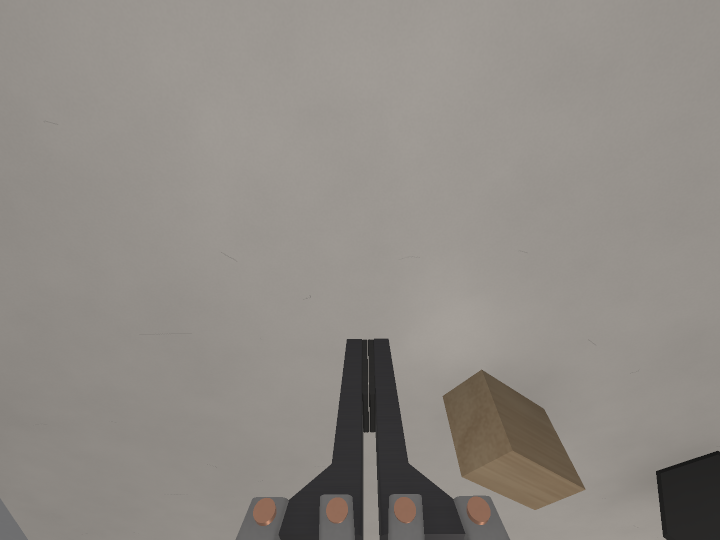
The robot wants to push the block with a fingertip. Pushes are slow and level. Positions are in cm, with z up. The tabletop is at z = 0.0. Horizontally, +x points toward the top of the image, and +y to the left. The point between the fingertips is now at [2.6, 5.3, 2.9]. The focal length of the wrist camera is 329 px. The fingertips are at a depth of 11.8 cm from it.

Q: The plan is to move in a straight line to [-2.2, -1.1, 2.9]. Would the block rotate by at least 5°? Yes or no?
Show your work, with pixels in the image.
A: The push goes from [368, 358] to [512, 435].
In the image, it goes mostly right.
The center of mass is at [507, 438]. Projected to the push's height, it's at [514, 457].
The push's line passes above the center of mass.
Pushing right, above the center of mass, turns it clockwise.
Answer: Yes

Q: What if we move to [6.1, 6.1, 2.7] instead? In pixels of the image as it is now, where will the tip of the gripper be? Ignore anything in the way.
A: [342, 276]

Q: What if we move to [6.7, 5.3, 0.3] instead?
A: [368, 224]
